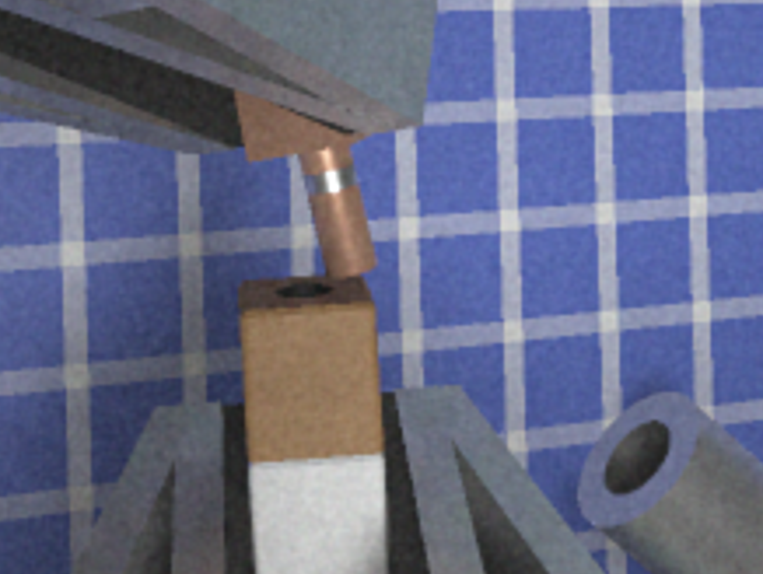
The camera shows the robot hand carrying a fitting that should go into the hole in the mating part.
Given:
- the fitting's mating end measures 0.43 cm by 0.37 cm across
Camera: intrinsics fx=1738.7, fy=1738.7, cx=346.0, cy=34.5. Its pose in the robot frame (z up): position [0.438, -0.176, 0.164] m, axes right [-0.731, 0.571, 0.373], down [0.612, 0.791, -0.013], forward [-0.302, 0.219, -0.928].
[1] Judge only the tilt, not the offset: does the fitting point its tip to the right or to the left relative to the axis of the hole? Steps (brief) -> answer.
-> Tip at [352, 270]
10 mm back along its center line: [319, 132]
If it were straight, that would be at [344, 128]
The difference has a component of 25.4 px to the left
At about 14.42 px/mm, that's 25.4 / 14.42 = 1.8 mm
Its rear end leans asin(1.8 / 10) = 10° that way, so its tip points to the right
=> Right
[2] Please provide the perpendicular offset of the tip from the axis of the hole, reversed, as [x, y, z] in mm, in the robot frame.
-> [2.8, -1.9, -0.8]
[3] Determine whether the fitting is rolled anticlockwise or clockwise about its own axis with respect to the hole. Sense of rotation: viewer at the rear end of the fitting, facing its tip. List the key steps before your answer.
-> Across its tip, its midline runs from [329, 273] to [375, 267]
Matched to the hole, that would run from [327, 277] to [377, 264]
So it's rolled about 29° clockwise
=> Clockwise
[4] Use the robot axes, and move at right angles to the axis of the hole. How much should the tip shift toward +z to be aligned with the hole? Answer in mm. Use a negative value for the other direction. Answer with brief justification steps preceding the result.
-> Move to the right ≈ -3.4 mm, along [-0.77, 0.53, 0.36]
Move further from the camera ≈ -0.5 mm, along [-0.33, 0.14, -0.93]
z: -3.4 × 0.36 + -0.5 × -0.93 = -0.8 mm
=> -0.8
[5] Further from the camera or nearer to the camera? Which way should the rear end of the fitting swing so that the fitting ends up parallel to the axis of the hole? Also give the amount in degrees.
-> 0°
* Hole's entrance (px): [304, 290]
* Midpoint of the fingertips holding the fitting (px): [315, 25]
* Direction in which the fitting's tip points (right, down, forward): [0.23, 0.97, 0.07]
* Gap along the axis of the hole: 1.1 mm
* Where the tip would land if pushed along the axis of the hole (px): [353, 286]
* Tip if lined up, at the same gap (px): [303, 275]
